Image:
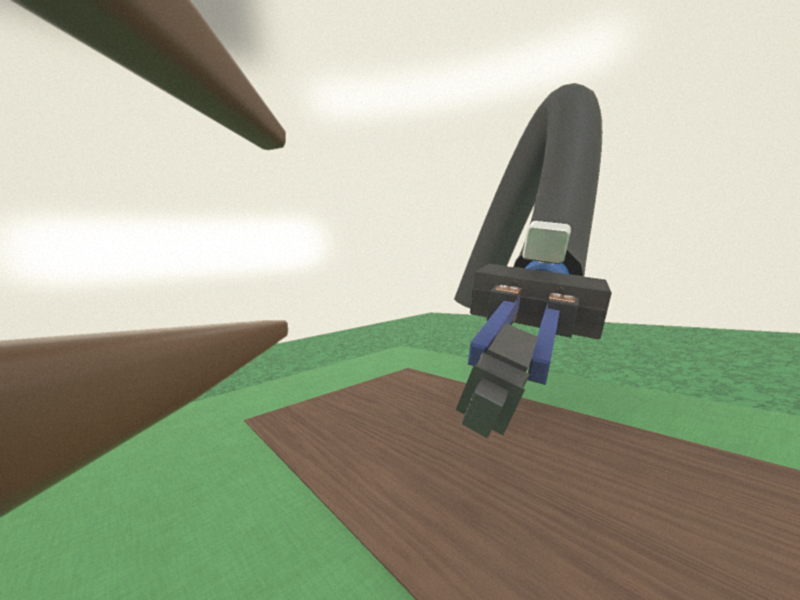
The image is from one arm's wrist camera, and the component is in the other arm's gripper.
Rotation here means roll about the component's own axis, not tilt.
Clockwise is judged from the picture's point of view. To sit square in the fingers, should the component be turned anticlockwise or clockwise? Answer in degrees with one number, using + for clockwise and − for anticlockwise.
-13
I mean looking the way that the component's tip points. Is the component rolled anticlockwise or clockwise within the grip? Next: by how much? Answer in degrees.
13° anticlockwise
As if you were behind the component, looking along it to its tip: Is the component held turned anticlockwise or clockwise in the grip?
anticlockwise
